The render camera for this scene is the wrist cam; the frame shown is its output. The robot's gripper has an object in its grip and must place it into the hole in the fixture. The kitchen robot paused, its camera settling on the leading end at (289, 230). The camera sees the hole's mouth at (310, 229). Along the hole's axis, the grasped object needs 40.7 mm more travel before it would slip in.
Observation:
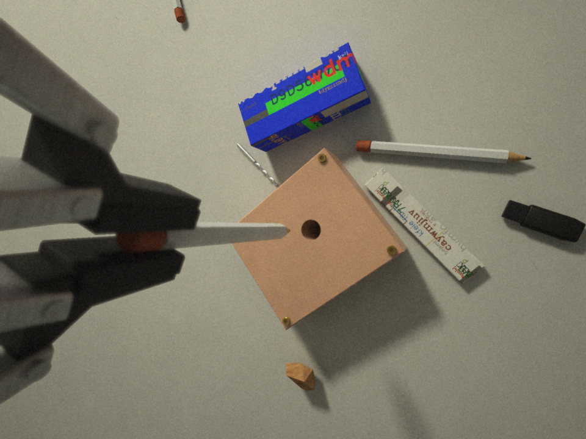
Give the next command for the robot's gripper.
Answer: It's lined up and straight, so guide it straight in.

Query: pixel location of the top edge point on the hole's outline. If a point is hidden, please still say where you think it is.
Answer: (309, 219)

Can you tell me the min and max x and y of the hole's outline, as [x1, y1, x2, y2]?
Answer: [301, 219, 320, 240]

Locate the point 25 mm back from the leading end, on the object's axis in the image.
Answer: (271, 231)

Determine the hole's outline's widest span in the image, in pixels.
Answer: 21

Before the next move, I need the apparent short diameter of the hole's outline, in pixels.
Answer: 19

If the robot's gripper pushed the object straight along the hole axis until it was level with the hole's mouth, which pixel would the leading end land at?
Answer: (311, 228)

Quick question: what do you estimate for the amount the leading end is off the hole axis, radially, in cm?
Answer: 0.11
